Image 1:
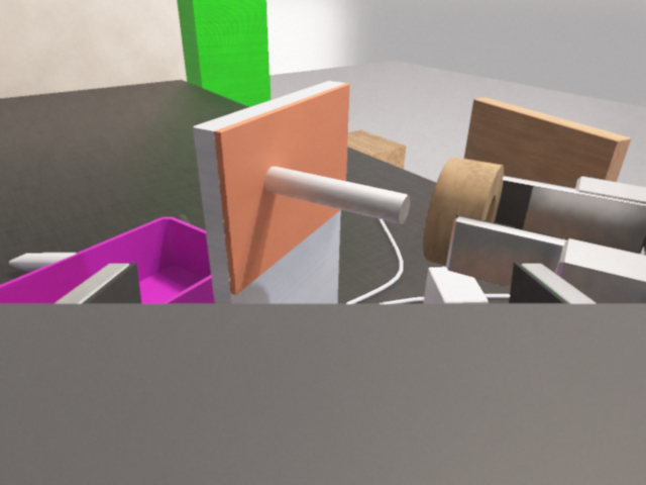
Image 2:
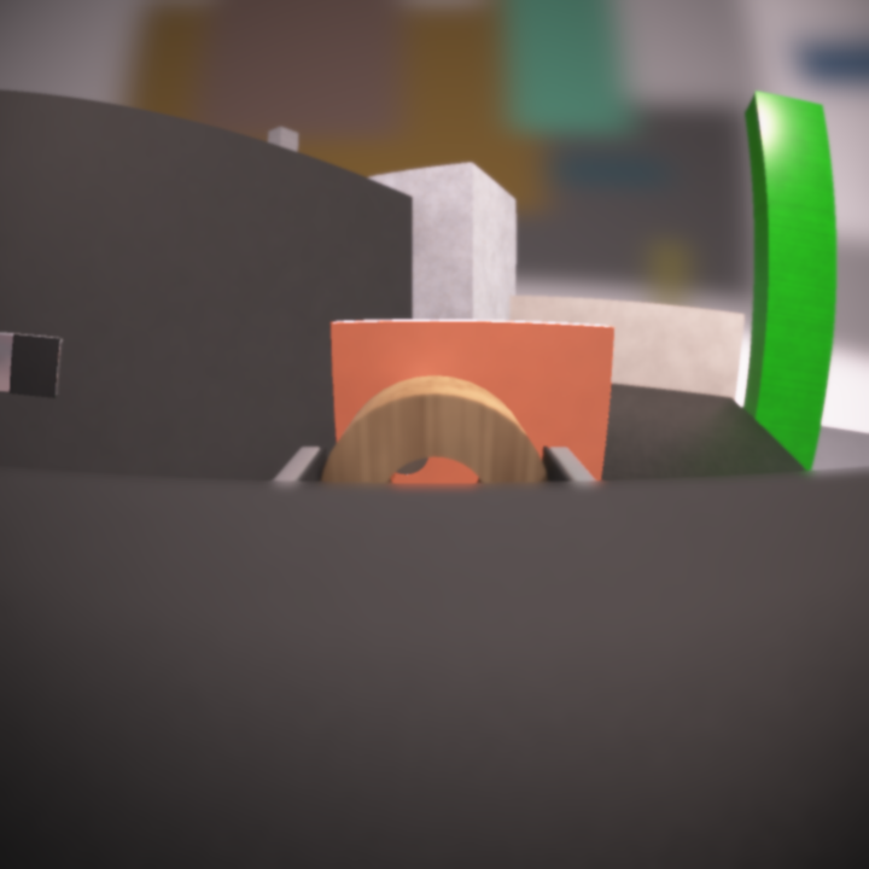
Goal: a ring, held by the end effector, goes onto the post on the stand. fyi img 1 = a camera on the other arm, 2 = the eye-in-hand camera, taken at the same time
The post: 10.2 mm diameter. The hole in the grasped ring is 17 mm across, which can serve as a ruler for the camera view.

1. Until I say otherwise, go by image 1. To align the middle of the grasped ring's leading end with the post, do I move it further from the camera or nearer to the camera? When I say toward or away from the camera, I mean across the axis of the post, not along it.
Nearer
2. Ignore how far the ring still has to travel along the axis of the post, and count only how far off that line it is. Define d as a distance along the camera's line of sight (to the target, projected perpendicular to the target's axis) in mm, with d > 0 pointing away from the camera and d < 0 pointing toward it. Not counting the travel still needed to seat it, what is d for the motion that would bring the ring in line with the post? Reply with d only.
-5.6
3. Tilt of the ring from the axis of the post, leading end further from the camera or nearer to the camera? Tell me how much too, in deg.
0 degrees
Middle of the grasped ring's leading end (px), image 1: (440, 209)
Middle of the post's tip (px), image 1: (404, 209)
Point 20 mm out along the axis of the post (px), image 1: (462, 222)
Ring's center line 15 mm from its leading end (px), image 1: (485, 219)
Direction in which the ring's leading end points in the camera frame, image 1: [-0.88, -0.25, 0.41]
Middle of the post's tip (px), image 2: (405, 452)
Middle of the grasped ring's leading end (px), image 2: (434, 470)
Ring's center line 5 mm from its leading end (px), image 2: (434, 480)
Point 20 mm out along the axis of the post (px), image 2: (398, 490)
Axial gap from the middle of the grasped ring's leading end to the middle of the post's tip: 10.8 mm
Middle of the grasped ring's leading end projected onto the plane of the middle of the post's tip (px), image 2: (434, 452)
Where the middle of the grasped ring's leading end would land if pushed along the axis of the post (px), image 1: (410, 203)
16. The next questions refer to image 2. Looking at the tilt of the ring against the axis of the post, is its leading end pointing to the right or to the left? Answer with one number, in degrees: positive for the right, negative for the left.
0
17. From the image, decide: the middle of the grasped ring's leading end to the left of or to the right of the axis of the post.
Right
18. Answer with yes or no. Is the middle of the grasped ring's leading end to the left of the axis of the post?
No
